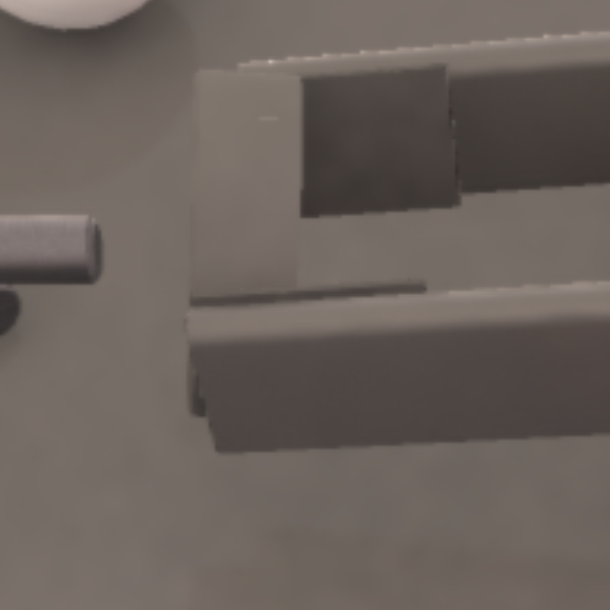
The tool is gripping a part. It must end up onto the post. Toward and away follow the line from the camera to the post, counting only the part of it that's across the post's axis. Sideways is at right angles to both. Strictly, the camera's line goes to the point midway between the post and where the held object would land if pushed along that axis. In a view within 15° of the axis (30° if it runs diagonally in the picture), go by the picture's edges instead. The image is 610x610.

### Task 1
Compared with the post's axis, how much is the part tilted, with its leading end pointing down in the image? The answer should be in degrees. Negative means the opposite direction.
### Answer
-4

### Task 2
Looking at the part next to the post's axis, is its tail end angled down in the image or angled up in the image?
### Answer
down

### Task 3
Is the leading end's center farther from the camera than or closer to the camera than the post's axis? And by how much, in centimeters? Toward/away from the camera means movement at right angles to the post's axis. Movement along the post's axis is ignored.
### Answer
Unclear from this view: probably between 0.0 cm and 1.0 cm farther. A closer look or another angle would help.

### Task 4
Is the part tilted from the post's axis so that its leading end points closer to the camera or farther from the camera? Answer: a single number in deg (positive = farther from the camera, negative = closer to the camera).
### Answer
-7

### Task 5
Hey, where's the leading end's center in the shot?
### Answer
(190, 247)

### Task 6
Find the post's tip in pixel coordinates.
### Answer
(98, 250)

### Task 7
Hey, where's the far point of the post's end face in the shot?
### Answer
(102, 250)

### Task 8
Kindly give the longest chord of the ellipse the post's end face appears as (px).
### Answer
54 px

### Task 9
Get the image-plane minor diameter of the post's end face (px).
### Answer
9 px

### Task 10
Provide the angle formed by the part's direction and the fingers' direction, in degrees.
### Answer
15°

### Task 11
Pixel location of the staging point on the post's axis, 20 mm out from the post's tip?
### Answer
(243, 249)

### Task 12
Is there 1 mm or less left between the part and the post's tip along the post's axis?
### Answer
no

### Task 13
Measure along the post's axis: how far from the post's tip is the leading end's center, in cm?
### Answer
1.2 cm

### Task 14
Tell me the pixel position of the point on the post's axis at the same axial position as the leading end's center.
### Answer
(186, 249)

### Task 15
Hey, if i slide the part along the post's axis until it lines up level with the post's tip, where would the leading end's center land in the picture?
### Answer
(103, 248)

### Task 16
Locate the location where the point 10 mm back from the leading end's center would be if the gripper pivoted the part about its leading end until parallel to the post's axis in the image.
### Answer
(262, 247)
